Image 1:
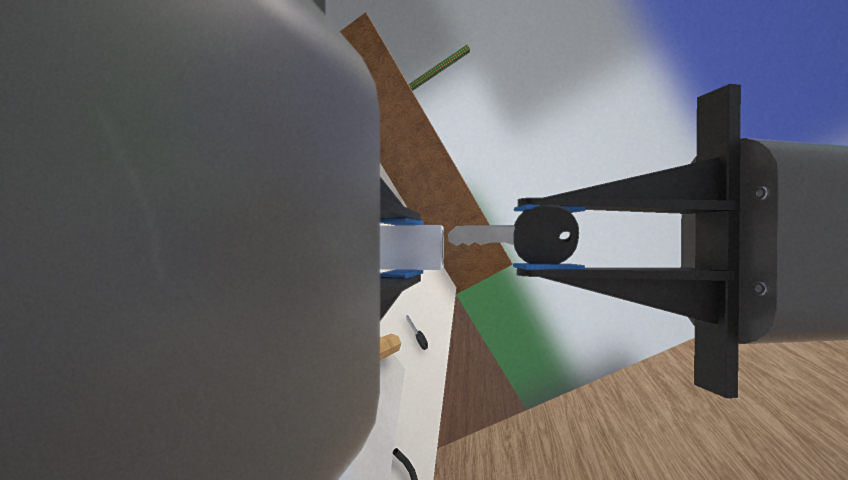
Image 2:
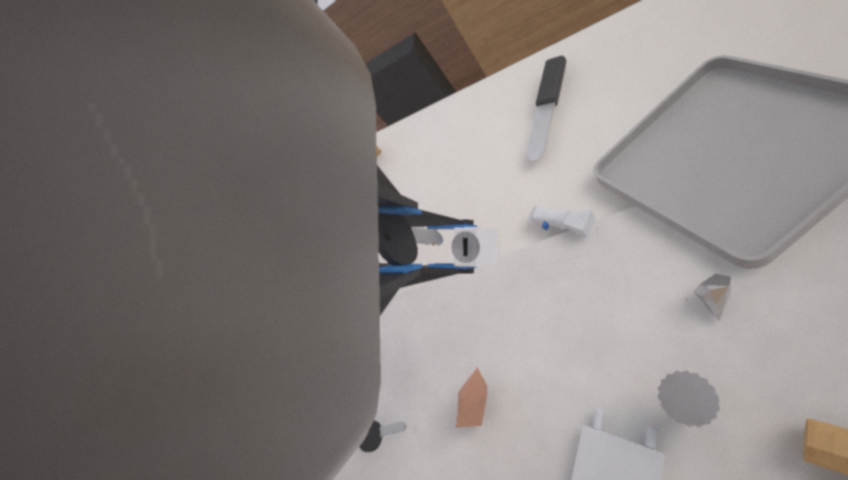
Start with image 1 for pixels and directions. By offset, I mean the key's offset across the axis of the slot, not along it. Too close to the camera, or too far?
Too close.

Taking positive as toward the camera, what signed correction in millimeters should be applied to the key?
-10.5 mm

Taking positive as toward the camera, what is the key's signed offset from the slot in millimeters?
+10.5 mm

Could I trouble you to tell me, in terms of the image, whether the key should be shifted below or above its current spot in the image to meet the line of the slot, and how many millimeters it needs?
Below, 3.8 mm
